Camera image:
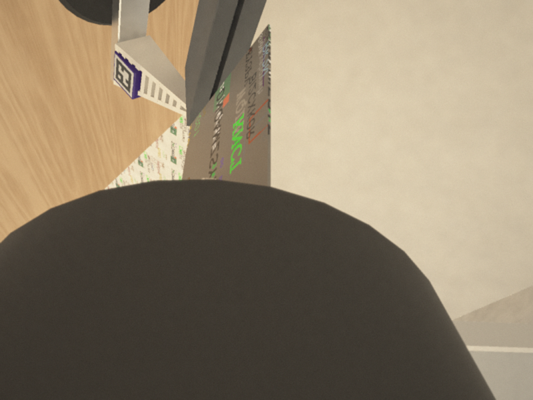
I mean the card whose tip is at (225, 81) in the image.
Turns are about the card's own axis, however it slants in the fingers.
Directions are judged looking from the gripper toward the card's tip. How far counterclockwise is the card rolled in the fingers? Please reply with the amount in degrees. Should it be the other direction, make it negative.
-30
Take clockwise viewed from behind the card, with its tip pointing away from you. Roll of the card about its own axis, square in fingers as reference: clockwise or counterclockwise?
Clockwise
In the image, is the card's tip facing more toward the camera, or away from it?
Away
